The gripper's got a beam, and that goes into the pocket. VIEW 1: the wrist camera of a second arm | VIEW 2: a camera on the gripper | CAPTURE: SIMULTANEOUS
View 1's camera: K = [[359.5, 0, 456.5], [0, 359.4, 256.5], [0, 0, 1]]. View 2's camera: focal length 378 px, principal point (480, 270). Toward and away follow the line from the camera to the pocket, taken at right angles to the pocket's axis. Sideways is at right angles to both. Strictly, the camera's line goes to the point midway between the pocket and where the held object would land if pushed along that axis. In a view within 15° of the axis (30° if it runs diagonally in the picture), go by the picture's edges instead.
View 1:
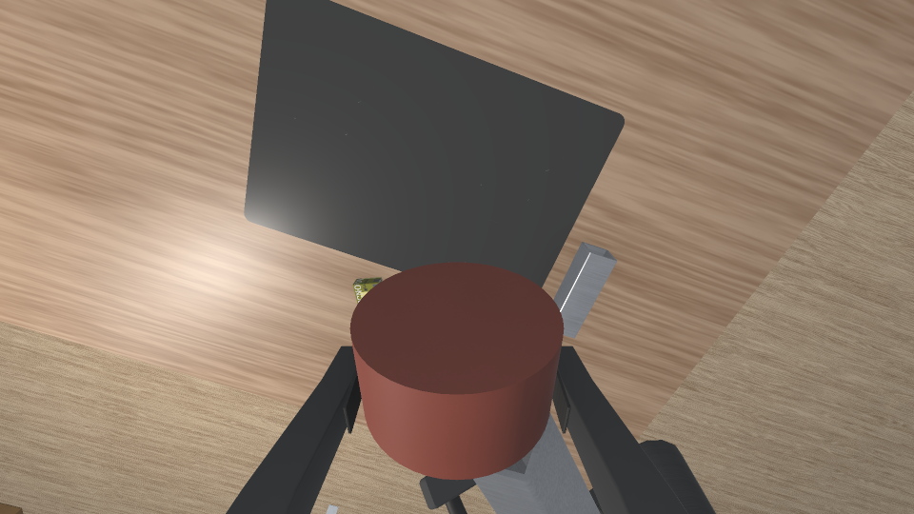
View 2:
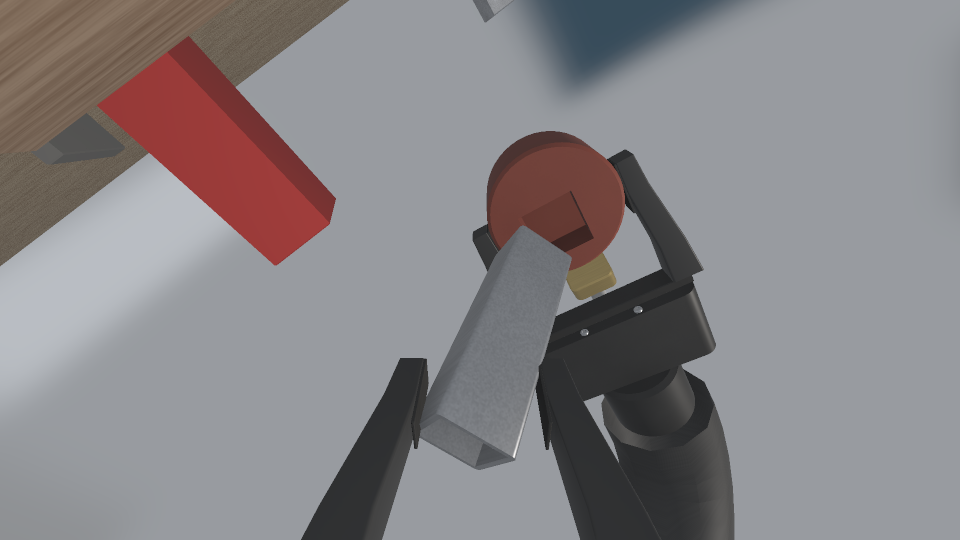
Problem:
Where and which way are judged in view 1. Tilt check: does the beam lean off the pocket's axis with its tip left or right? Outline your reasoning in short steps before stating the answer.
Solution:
Tip at (506, 437)
50 mm back along its center line: (548, 510)
If it were straight, that would be at (499, 506)
The difference has a component of 48.2 px right
At about 2.22 px/mm, that's 48.2 / 2.22 = 21.7 mm
Its rear end leans asin(21.7 / 50) = 26° that way, so its tip points left
So: Left
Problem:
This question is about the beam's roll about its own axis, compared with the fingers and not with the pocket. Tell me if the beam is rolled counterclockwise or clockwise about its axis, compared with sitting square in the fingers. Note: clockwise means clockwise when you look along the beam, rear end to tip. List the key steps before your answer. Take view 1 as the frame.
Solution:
Across its tip, its midline runs from (492, 472) to (519, 406)
Square in the fingers, that would run from (479, 464) to (532, 411)
So it's rolled about 27° clockwise
So: Clockwise
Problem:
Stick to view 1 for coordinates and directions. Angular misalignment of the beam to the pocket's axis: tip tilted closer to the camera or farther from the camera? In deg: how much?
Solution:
Farther, 2°
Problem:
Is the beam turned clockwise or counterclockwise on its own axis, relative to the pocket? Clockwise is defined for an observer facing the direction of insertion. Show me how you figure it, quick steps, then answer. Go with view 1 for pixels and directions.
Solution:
Across its tip, its midline runs from (492, 472) to (519, 406)
Matched to the pocket, that would run from (511, 472) to (503, 408)
So it's rolled about 29° counterclockwise
So: Counterclockwise
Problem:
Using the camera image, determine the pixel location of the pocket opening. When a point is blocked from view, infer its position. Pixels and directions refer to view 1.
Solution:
(464, 406)
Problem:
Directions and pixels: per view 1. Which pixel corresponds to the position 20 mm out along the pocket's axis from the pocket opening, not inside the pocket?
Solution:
(464, 440)
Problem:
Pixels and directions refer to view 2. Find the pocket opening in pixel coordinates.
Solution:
(556, 228)
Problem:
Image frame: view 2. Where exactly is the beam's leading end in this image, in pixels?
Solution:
(531, 258)
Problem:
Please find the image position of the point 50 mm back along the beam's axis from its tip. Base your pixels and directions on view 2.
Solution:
(501, 335)
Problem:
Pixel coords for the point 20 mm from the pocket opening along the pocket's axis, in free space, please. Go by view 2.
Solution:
(563, 244)
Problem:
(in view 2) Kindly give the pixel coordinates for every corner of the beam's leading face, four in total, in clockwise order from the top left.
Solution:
(522, 224), (573, 258), (539, 287), (493, 257)
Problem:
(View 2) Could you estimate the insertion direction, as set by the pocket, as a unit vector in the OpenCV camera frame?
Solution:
[0.02, -0.47, 0.88]
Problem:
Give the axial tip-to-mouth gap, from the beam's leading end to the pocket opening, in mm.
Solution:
17.5 mm
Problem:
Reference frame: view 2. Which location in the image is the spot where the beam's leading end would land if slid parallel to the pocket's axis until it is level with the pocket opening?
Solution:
(528, 243)
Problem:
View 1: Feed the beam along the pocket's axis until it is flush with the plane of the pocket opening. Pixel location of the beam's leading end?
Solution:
(509, 407)
